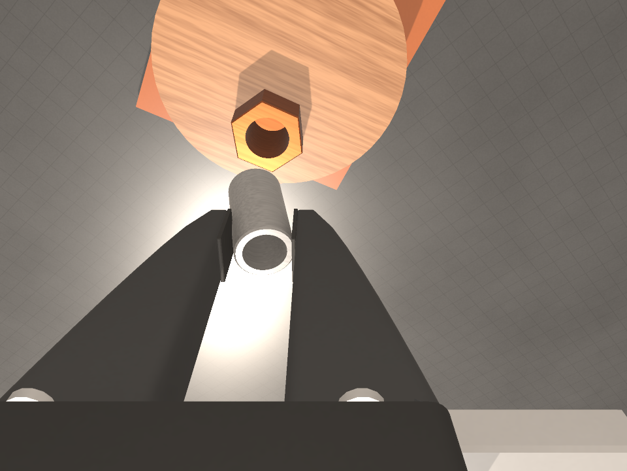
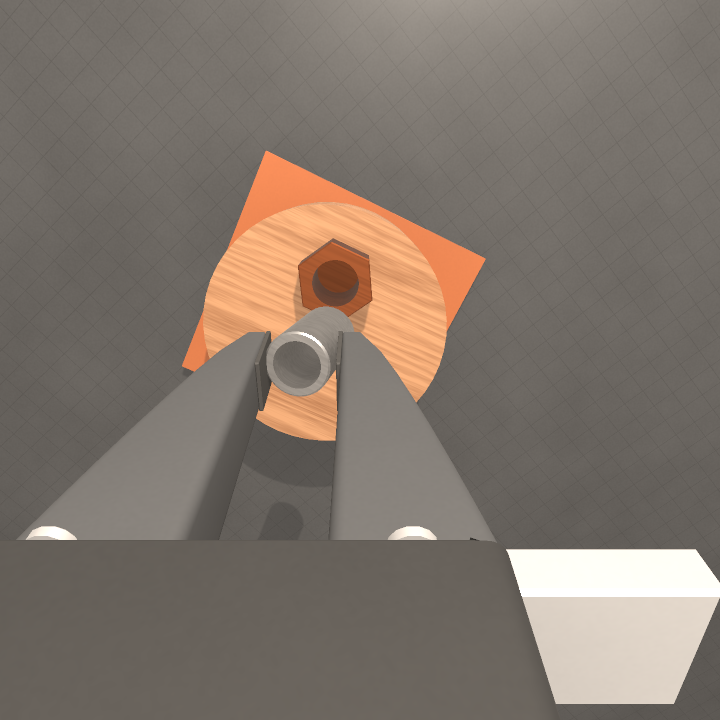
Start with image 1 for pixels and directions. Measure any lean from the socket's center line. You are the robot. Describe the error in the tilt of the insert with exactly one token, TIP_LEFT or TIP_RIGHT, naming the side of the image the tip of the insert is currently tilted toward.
TIP_LEFT
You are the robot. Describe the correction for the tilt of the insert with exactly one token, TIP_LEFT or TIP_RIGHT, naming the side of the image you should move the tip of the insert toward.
TIP_RIGHT
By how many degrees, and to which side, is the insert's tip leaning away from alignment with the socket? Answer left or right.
10.3 degrees, left
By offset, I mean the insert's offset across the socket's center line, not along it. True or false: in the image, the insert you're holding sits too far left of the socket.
True
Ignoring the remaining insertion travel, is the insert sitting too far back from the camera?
No.
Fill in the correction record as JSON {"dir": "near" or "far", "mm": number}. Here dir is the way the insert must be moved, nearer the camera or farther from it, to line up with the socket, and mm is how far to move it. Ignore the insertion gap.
{"dir": "far", "mm": 4.9}
